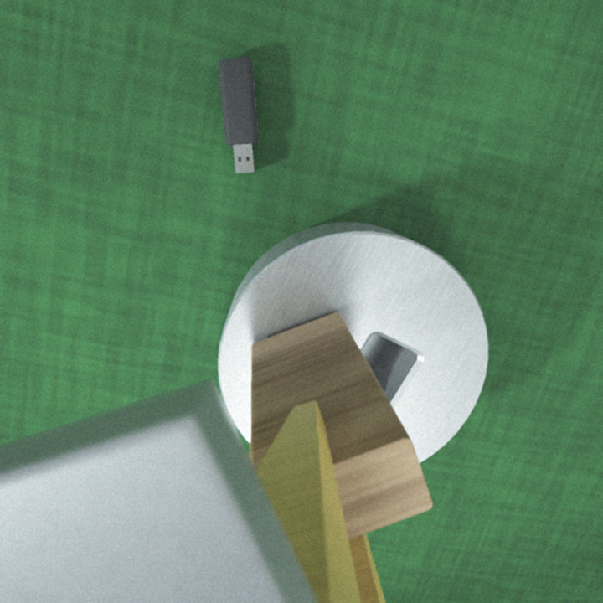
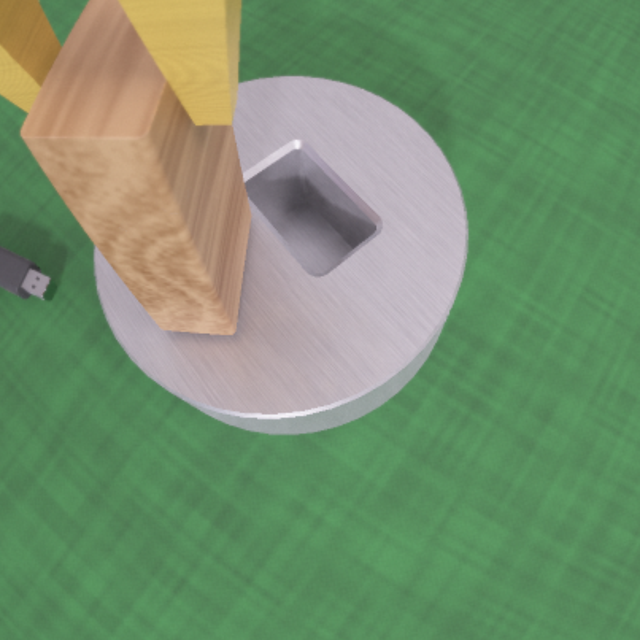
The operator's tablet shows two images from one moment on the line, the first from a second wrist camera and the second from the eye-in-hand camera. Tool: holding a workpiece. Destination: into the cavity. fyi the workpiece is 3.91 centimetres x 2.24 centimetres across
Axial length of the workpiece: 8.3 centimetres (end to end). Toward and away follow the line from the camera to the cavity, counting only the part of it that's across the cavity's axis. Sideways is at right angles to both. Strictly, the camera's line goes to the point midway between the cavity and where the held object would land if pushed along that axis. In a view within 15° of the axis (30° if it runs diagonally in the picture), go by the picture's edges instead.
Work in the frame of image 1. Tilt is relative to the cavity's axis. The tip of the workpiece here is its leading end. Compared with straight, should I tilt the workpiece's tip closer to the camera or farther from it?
Farther from the camera.
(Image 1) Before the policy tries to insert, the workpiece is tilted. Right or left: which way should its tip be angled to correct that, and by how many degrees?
Right, 2 degrees
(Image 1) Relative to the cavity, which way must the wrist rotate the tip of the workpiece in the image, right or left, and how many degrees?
Right, 2 degrees
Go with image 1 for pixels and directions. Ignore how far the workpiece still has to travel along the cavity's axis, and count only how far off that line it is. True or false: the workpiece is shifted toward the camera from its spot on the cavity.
True
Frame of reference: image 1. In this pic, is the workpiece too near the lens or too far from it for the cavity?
Too near
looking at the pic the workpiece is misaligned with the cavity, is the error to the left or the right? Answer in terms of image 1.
to the left
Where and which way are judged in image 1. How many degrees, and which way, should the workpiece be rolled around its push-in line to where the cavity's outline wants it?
43° counterclockwise.
